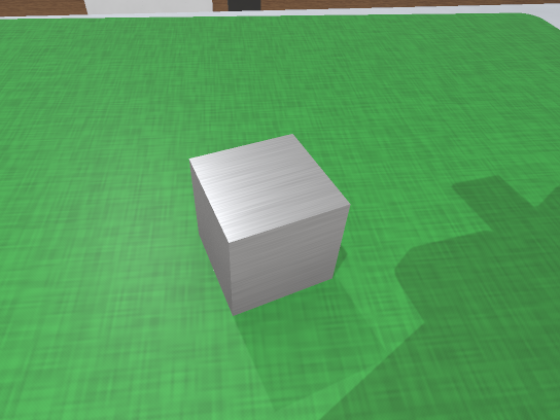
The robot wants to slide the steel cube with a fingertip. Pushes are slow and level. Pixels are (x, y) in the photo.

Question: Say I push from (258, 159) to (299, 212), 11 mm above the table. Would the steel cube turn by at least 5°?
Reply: Yes

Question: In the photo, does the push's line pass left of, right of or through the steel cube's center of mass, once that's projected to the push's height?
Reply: Right of it

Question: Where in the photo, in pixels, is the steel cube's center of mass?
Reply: (263, 221)

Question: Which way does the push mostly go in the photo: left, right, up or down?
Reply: down
